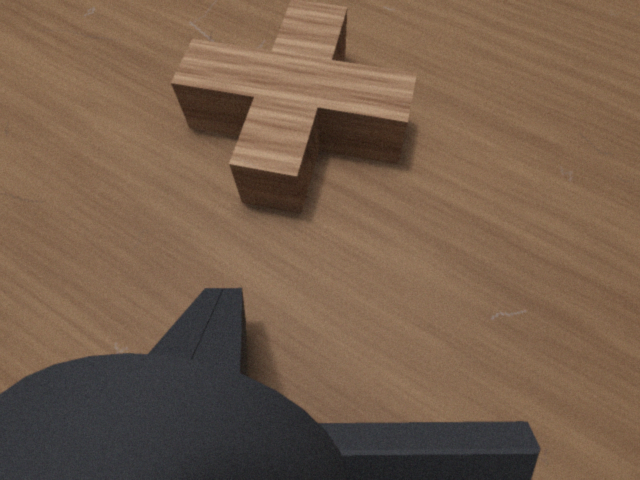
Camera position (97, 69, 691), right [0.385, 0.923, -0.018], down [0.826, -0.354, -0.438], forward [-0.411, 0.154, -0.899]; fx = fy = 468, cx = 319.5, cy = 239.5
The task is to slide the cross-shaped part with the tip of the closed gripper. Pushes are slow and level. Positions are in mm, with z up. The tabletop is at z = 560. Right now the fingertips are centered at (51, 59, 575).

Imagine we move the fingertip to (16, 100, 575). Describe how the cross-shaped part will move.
It slides, and turns counterclockwise by about 15° (seen from above).
